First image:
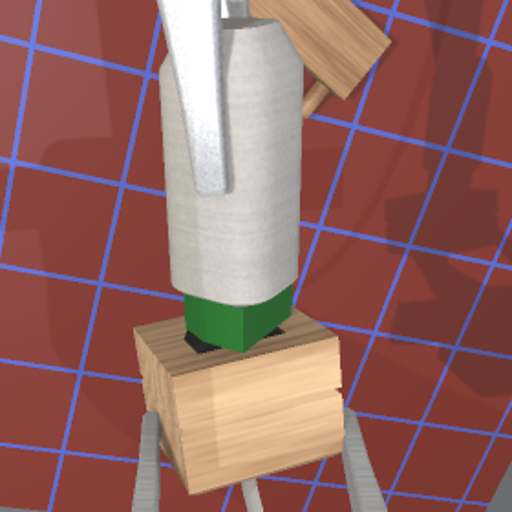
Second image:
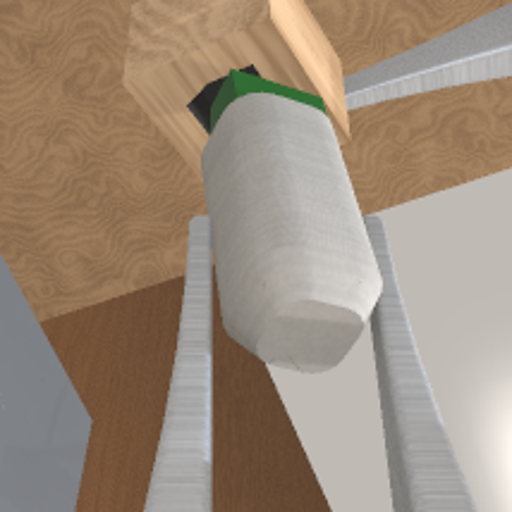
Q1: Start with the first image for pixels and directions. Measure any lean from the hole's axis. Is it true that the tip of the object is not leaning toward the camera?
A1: Yes
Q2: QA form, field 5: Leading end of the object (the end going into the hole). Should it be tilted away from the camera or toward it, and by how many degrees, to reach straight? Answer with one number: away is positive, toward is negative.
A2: -7°
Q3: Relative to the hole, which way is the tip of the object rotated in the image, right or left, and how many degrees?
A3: Left, 5 degrees
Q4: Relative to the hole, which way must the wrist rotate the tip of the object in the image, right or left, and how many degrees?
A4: Right, 5 degrees
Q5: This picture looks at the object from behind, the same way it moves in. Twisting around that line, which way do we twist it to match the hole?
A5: Clockwise.
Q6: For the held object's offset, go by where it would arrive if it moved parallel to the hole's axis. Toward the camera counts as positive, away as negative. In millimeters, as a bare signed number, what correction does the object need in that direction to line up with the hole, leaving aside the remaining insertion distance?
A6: -3.5
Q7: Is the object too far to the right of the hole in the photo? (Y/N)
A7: Y
